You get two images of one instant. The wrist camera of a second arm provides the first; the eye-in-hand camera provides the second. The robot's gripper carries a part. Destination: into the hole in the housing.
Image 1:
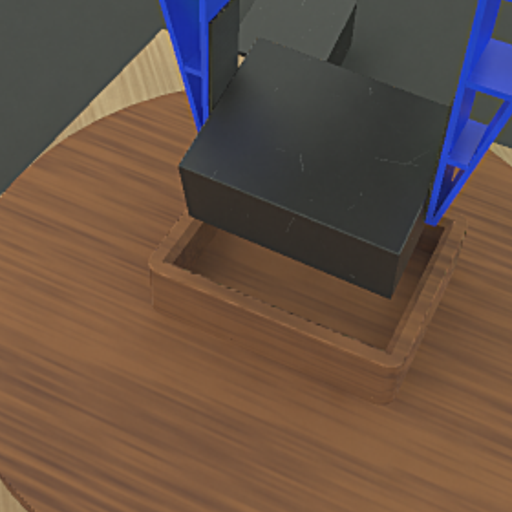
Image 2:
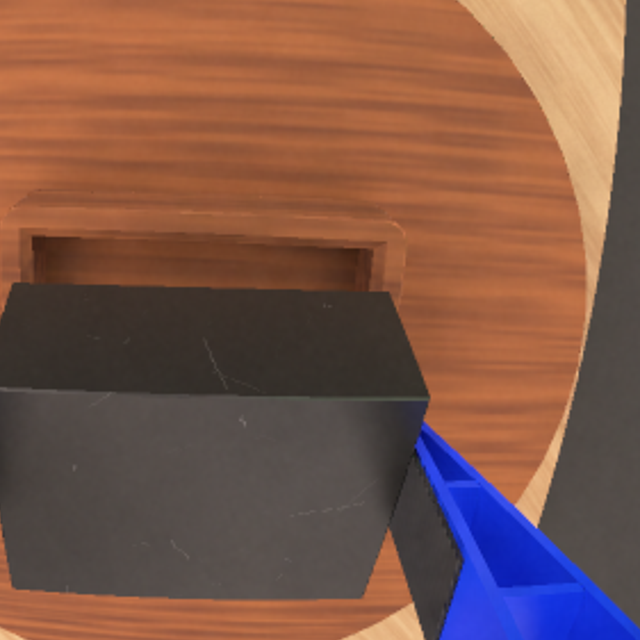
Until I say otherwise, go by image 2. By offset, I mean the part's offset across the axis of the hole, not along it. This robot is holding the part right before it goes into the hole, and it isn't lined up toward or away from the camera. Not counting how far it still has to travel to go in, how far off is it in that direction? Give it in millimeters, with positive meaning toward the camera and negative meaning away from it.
+2.6 mm
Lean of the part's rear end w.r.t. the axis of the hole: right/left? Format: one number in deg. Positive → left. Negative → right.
-2
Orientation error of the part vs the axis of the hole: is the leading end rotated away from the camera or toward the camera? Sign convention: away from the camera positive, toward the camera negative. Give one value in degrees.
-15
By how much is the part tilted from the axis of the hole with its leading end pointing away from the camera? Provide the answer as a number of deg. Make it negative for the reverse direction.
-15
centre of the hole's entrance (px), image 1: [313, 240]
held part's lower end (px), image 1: [322, 191]
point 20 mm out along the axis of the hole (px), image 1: [319, 190]
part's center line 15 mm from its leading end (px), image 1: [323, 161]
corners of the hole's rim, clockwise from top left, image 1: [252, 151], [446, 223], [386, 346], [172, 259]
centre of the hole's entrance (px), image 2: [197, 370]
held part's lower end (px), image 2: [196, 397]
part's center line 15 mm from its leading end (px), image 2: [197, 461]
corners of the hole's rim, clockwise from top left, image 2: [29, 238], [376, 251], [344, 486], [37, 470]
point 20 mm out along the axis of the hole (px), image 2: [195, 419]
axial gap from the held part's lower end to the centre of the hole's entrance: 17.0 mm
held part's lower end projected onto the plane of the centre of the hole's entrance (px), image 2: [197, 357]
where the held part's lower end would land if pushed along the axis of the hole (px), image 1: [317, 234]
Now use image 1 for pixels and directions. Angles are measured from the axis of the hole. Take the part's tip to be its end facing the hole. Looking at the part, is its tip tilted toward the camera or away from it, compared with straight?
away
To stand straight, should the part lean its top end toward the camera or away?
away
